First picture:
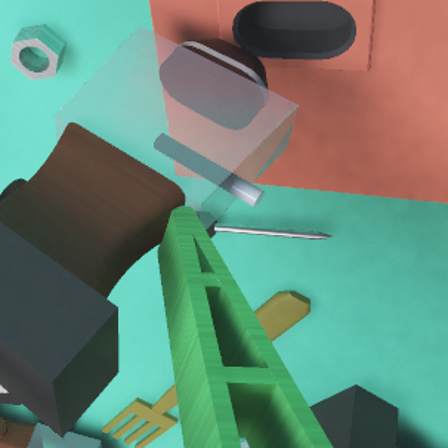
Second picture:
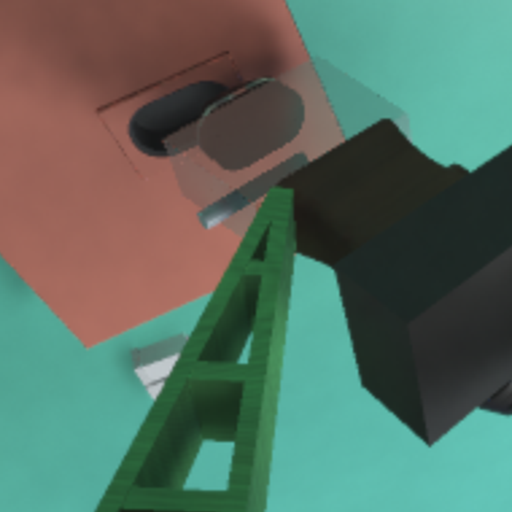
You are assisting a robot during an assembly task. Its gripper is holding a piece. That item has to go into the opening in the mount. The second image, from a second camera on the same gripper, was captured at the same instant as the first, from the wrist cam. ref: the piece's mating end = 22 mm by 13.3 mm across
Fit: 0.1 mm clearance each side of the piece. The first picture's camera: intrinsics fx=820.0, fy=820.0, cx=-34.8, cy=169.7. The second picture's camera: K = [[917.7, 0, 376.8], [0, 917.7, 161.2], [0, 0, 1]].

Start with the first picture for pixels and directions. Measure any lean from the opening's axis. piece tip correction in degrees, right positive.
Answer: -22
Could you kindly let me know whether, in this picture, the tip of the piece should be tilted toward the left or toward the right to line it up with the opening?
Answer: The tip should be tilted toward the left.
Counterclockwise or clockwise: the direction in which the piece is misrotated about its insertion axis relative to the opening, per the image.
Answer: clockwise
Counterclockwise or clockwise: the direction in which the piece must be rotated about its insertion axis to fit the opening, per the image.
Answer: counterclockwise
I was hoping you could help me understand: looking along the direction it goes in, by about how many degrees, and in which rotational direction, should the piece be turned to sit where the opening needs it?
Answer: 11° counterclockwise
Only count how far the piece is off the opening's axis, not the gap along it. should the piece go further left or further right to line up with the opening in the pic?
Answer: further right
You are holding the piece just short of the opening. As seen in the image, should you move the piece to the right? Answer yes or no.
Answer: Yes
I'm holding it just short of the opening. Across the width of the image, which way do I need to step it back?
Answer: To the right.
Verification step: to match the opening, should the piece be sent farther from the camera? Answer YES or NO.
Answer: NO
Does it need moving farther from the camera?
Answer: No.
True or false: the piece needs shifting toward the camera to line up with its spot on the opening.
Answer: True
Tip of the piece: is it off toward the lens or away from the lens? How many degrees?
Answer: Toward the lens, 5°
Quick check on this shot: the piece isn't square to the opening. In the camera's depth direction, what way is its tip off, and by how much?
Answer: Toward the camera, 5°
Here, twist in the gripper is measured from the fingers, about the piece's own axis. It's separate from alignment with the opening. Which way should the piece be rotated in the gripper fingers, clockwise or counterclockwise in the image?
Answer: Clockwise
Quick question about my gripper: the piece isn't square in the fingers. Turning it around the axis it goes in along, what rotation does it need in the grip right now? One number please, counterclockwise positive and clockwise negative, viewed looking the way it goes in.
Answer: -13°
